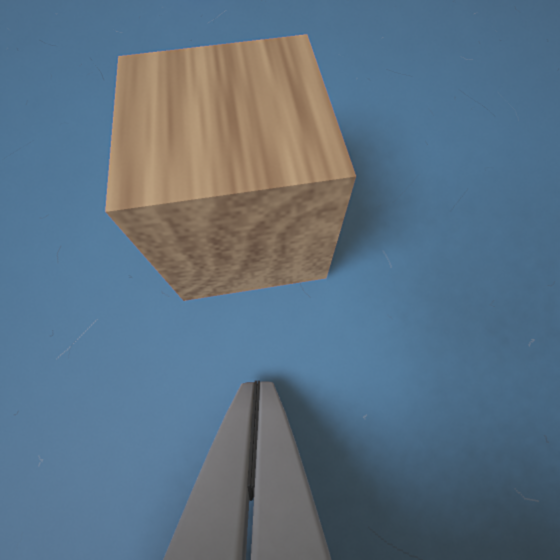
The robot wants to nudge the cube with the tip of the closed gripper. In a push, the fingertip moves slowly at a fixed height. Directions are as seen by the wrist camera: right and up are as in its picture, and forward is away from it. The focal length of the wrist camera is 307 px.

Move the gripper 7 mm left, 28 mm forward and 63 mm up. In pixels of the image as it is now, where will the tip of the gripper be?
(246, 232)

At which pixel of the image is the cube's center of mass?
(237, 183)

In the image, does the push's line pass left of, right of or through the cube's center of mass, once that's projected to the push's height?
Through it

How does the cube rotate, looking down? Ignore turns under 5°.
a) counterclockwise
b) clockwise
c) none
c

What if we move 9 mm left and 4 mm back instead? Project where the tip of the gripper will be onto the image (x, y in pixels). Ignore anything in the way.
(231, 392)
